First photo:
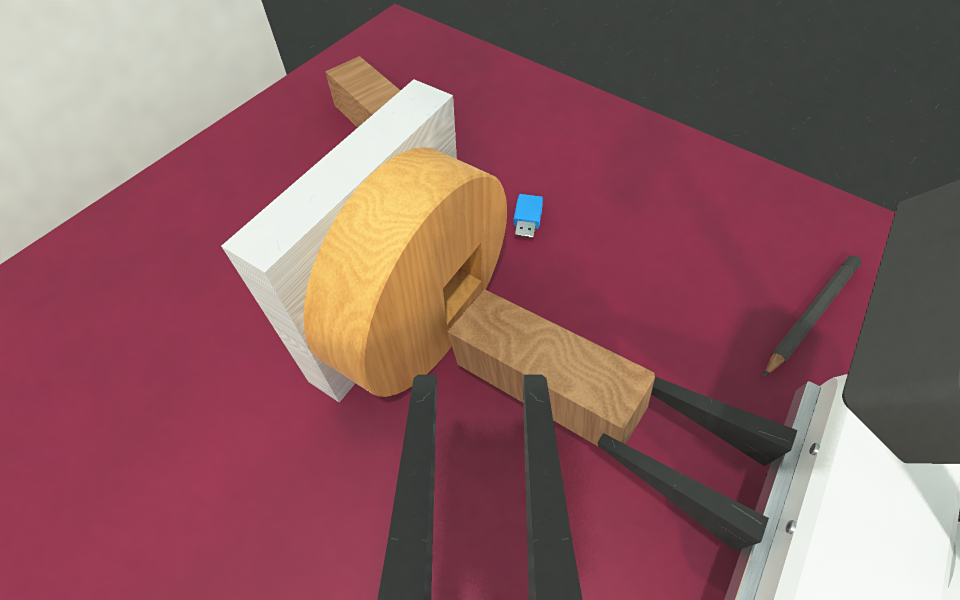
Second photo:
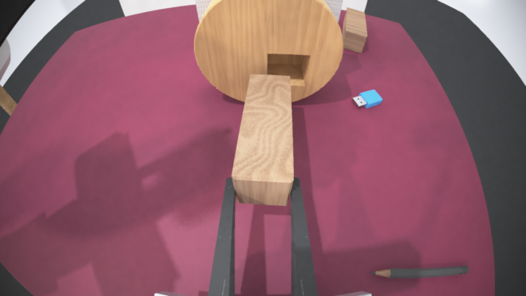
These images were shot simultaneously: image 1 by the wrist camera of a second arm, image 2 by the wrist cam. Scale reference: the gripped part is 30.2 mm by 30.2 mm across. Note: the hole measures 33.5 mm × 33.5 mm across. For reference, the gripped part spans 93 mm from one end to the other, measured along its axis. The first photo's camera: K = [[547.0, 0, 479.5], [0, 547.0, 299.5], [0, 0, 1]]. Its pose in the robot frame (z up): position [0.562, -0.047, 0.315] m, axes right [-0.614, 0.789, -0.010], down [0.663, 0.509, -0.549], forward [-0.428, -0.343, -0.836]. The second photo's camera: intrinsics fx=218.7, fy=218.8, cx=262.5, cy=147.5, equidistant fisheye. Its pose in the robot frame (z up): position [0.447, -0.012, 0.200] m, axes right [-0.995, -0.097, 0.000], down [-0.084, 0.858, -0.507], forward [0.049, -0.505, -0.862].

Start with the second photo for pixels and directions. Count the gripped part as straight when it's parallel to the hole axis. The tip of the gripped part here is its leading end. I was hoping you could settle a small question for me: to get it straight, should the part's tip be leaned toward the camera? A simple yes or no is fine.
Yes
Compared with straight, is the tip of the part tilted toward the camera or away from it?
The tip is tilted 9° away from the camera.
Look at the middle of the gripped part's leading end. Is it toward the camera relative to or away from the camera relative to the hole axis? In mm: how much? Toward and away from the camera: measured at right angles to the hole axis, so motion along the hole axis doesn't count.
Away, 9.1 mm
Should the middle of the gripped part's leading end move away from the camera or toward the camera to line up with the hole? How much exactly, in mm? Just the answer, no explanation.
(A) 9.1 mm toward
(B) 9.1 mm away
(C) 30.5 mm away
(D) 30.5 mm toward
A
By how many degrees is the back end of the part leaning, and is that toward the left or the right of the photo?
2°, toward the left.
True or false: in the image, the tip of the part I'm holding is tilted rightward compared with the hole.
True
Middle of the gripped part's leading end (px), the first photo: (468, 326)
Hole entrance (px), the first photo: (463, 284)
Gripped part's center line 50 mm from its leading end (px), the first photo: (552, 371)
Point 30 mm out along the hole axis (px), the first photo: (513, 311)
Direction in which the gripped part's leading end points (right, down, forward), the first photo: [-0.80, -0.40, 0.45]
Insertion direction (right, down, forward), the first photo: [-0.84, -0.45, 0.31]
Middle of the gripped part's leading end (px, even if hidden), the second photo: (269, 89)
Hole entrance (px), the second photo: (287, 70)
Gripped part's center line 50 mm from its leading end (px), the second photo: (266, 135)
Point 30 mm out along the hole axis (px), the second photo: (290, 96)
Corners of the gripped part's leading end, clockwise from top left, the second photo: (252, 74), (288, 76), (285, 103), (253, 102)
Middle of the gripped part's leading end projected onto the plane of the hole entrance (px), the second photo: (269, 79)
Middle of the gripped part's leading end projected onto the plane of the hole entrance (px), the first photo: (448, 315)
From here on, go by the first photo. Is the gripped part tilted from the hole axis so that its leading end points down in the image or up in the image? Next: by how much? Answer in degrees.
Down, 1°
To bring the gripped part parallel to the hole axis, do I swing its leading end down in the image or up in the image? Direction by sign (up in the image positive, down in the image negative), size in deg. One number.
1
